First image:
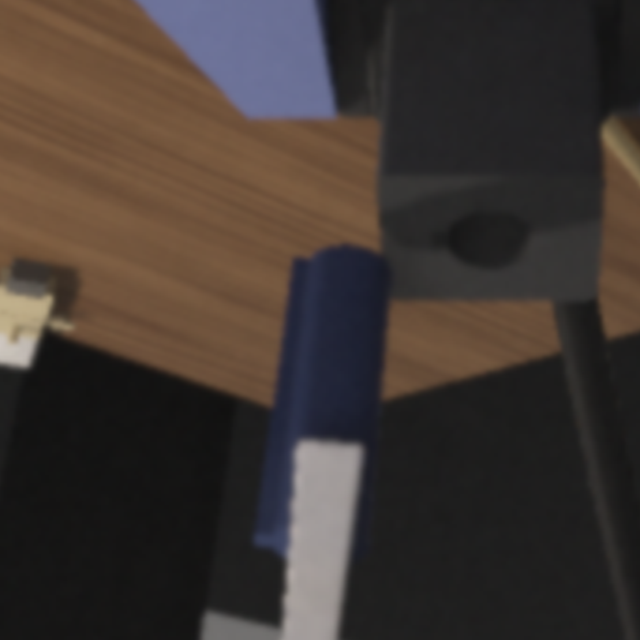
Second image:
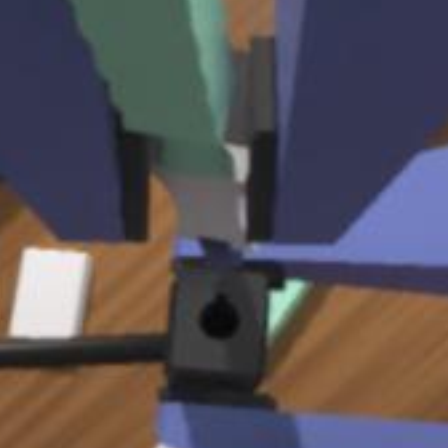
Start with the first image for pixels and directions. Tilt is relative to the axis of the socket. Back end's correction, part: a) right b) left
a
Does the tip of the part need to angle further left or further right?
Further left
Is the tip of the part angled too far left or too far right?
Too far right
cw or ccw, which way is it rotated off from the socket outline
cw
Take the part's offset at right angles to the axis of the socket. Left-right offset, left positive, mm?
8 mm
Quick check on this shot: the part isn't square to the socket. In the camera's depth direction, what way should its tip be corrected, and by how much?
Away from the camera, 4.9°
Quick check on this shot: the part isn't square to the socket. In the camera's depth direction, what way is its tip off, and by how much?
Toward the camera, 4.9°
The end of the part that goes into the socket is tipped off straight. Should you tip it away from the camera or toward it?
away
